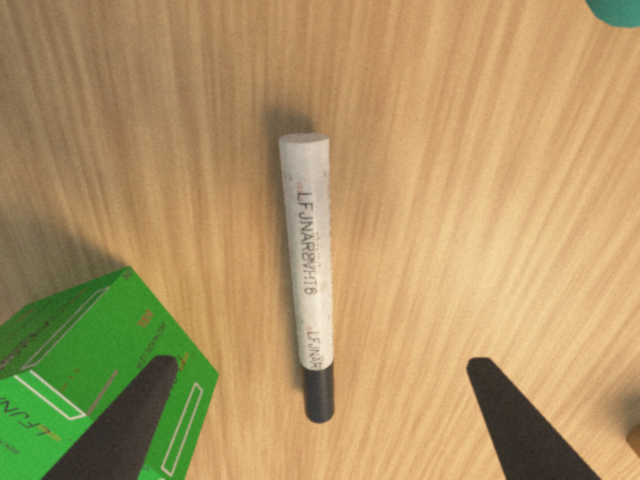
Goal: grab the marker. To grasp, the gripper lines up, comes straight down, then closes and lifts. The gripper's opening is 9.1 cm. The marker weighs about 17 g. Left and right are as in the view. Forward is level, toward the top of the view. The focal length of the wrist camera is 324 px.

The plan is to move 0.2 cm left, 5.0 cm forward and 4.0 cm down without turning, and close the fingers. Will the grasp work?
Yes.

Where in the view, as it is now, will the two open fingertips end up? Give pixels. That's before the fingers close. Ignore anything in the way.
[186, 169] and [447, 170]

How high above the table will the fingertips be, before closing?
0.5 cm

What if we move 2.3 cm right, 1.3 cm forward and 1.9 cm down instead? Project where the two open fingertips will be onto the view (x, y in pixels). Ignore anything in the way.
[256, 291] and [518, 292]

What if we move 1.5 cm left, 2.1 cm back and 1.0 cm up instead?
[132, 432] and [416, 434]

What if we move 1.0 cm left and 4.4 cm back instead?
[177, 442] and [415, 444]

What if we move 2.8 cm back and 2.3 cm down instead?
[213, 362] and [430, 364]

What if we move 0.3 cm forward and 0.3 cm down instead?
[179, 349] and [465, 351]

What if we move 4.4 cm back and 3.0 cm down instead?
[223, 375] and [420, 376]
